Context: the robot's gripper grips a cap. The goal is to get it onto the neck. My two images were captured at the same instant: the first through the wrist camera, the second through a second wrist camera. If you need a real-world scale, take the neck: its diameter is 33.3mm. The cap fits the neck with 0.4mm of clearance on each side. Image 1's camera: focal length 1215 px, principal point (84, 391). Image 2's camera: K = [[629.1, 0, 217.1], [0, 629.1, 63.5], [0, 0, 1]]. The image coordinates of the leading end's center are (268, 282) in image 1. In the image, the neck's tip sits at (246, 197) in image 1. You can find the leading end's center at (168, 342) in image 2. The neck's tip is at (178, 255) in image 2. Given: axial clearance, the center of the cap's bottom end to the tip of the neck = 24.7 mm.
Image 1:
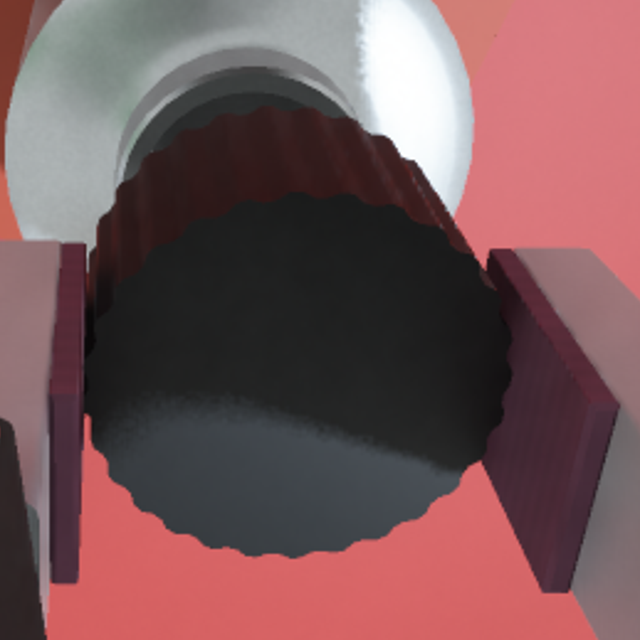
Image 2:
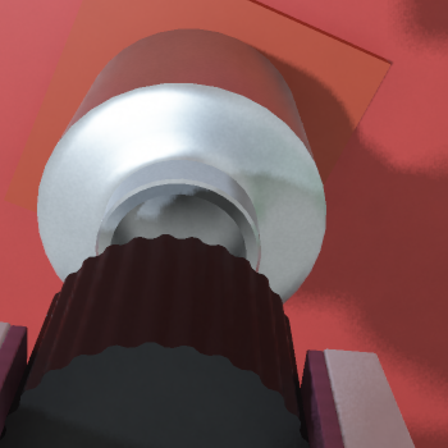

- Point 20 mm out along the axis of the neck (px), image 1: (262, 263)
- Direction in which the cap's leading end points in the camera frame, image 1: [0.02, -0.52, 0.86]
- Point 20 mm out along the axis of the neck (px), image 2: (170, 324)
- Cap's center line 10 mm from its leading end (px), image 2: (163, 391)
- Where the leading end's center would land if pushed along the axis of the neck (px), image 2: (177, 254)
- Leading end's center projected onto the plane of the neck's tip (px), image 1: (246, 198)
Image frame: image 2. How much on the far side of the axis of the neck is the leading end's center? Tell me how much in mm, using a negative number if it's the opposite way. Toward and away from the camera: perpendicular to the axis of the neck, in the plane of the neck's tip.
0
